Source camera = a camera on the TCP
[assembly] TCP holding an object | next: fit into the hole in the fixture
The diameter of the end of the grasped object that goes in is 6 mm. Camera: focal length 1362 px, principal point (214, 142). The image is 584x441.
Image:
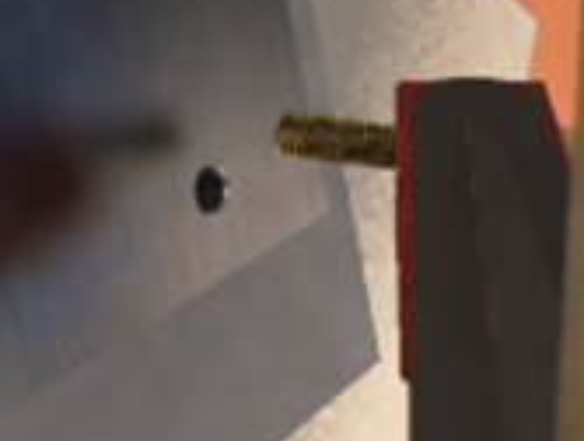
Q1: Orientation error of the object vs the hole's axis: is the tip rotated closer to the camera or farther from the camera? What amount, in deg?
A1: closer, 9°
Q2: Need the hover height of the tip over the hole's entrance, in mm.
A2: 9.6 mm
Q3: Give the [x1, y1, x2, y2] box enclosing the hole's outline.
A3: [196, 166, 227, 214]
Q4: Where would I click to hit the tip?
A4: (283, 132)
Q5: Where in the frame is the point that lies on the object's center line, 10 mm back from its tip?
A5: (354, 142)
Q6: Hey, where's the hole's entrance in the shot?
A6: (212, 190)
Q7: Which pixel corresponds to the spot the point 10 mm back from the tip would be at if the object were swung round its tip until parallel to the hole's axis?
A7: (348, 130)
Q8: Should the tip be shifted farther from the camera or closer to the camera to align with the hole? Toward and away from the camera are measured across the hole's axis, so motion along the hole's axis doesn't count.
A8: closer
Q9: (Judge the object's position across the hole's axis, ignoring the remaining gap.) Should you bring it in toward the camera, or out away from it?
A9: In toward the camera
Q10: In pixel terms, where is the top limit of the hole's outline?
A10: (211, 166)
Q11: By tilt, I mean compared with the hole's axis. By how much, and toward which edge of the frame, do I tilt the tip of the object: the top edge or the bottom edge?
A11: 8° toward the bottom edge
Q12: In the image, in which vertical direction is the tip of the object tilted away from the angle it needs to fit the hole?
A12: Up
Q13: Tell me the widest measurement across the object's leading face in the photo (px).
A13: 45 px
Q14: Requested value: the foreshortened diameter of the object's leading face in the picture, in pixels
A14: 20 px
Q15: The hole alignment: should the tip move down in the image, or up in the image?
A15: down
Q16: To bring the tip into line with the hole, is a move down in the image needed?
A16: yes
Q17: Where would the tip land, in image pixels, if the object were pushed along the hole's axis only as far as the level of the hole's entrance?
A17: (225, 134)
